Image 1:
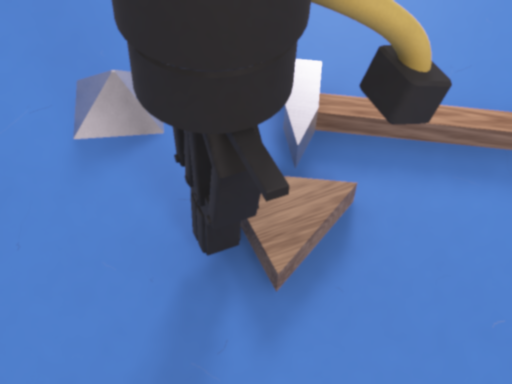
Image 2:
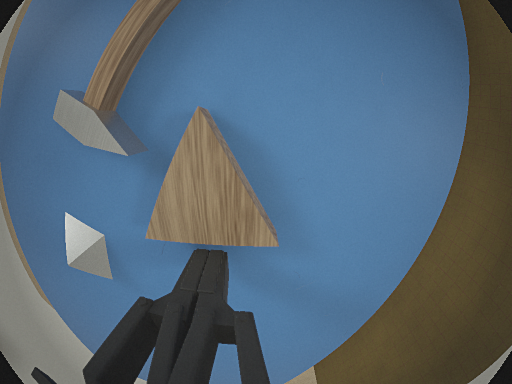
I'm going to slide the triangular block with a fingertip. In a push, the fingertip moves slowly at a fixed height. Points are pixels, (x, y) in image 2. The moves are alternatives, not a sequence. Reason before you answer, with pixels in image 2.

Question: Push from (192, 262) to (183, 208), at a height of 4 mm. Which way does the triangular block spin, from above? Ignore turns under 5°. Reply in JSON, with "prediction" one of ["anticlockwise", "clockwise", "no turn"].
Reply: Center of mass: (206, 198)
Looking along the push, its line passes 15 mm left of the center of mass.
Pushing on the left turns it clockwise.
Answer: {"prediction": "clockwise"}

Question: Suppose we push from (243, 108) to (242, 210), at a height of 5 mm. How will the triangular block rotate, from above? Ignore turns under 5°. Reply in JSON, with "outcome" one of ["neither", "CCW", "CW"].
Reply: Center of mass: (206, 198)
Looking along the push, its line passes 19 mm left of the center of mass.
Pushing on the left turns it clockwise.
Answer: {"outcome": "CW"}

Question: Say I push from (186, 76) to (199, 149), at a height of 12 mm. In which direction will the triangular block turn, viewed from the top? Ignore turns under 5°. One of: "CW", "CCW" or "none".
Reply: Center of mass: (206, 198)
Looking along the push, its line passes 4 mm left of the center of mass.
The fingertip meets that side 50° from head-on, so it slides along it, and the force ends up left of the center of mass.
That turns it clockwise.
Answer: CW

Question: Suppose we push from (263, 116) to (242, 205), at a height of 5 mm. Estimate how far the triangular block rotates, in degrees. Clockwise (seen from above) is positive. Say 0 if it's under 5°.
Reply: Center of mass: (206, 198)
Looking along the push, its line passes 19 mm left of the center of mass.
Pushing on the left turns it clockwise.
Answer: 23

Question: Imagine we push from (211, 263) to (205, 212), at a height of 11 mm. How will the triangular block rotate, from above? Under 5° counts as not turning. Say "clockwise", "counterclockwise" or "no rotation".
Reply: Center of mass: (206, 198)
The line of the push goes through the center of mass.
That leaves almost no lever to turn it.
Answer: no rotation

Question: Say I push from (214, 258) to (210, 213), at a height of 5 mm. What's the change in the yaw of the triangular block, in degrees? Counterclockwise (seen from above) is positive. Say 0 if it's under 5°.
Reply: Center of mass: (206, 198)
Looking along the push, its line passes 1 mm right of the center of mass.
That leaves almost no lever to turn it.
Answer: 0
